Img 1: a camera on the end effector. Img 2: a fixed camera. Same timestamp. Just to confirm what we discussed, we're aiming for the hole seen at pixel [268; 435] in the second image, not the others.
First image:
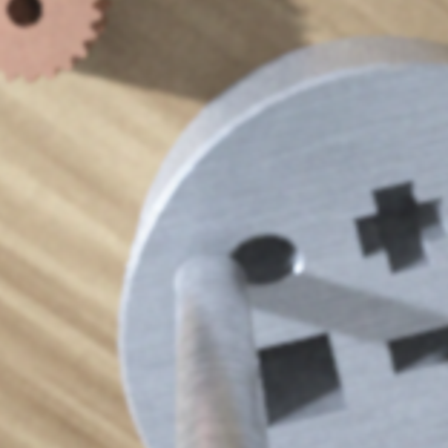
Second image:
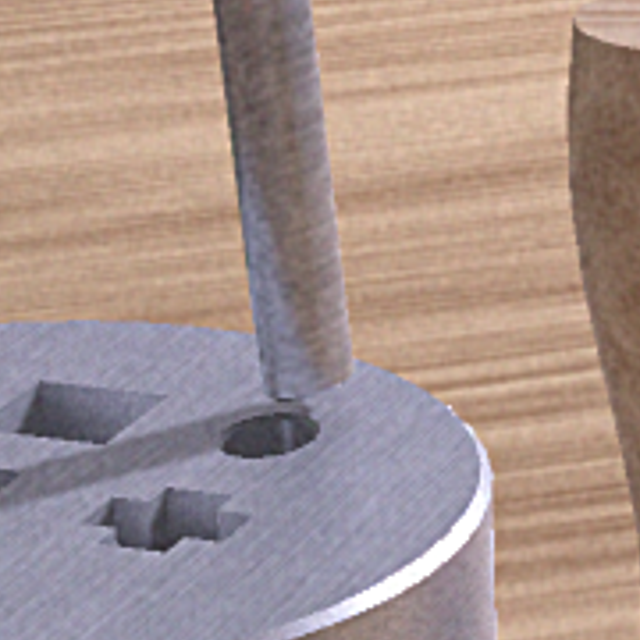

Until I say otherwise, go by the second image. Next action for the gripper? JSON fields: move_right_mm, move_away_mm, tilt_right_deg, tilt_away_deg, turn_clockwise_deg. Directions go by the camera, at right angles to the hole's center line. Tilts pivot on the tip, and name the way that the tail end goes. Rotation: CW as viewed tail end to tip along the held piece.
{"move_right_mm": -4.5, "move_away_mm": -8.3, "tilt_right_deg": 4, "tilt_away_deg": 0, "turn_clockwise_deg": -15}
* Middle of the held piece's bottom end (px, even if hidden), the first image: [210, 276]
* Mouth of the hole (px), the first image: [264, 262]
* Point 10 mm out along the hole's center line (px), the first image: [265, 280]
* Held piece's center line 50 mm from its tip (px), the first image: [221, 417]
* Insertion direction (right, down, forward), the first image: [0.03, -0.38, 0.92]
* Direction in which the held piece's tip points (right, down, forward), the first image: [-0.01, -0.44, 0.90]
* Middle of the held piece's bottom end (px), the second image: [308, 384]
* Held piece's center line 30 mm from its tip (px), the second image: [275, 114]
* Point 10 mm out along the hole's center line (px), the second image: [264, 345]
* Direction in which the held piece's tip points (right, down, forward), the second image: [0.13, 0.93, 0.34]
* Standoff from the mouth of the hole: 2.5 mm
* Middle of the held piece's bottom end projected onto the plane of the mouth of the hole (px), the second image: [309, 406]
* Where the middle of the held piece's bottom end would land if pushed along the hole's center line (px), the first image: [210, 271]
